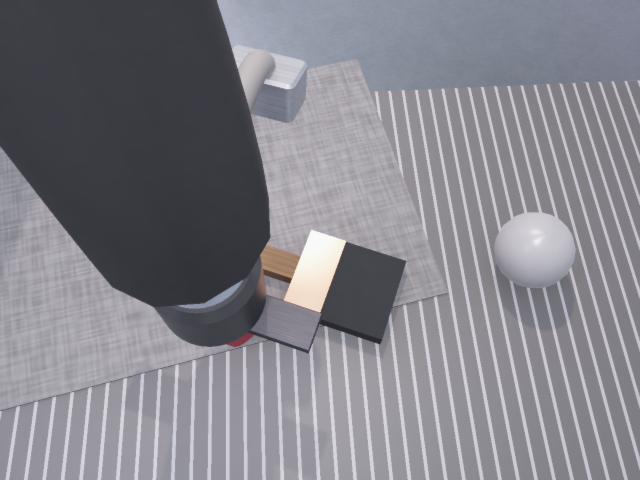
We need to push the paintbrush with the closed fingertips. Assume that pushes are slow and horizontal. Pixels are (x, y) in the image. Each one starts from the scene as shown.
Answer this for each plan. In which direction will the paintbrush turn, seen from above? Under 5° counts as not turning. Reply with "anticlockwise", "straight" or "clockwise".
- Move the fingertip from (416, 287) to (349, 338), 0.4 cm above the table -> clockwise
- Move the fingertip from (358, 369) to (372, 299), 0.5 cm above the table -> anticlockwise
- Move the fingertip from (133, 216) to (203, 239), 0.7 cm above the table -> straight
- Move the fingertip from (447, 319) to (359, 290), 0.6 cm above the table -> straight
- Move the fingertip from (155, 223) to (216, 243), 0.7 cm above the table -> straight
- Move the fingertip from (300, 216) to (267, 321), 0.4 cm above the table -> anticlockwise
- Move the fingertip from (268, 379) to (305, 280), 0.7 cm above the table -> straight
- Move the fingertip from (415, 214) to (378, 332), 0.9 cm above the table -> clockwise
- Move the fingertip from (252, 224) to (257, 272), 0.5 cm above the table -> anticlockwise
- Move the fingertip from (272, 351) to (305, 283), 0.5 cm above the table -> straight
